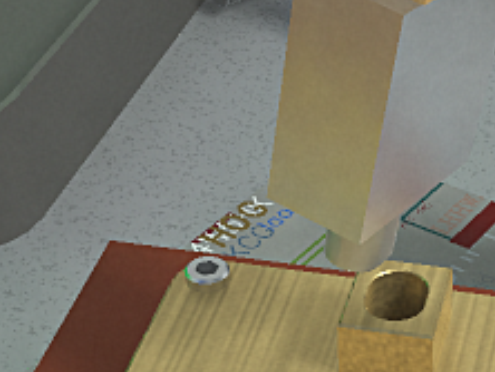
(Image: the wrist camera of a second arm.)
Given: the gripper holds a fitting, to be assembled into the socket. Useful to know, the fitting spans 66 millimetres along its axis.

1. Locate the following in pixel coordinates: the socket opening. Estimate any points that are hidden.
(396, 294)

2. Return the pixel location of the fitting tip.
(358, 251)

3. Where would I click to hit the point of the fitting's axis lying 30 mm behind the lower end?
(399, 38)

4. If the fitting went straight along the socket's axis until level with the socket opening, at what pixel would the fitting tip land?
(359, 291)

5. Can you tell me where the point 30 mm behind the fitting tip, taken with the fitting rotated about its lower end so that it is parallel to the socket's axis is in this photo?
(353, 38)

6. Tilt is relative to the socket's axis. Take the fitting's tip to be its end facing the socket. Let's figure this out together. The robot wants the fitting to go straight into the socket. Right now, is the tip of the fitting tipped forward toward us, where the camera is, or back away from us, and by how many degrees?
Forward toward us, 1.6 degrees.

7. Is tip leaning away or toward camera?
toward

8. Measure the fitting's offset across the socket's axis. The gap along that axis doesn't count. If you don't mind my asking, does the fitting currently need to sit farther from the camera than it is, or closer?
closer

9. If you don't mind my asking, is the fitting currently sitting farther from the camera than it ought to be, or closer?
farther

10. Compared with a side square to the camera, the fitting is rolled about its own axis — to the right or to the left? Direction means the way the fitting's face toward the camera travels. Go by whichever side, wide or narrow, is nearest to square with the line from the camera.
Left

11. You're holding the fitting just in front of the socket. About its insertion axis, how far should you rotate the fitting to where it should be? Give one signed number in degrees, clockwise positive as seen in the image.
-19.9°

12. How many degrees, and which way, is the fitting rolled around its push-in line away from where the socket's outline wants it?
19.9° clockwise.
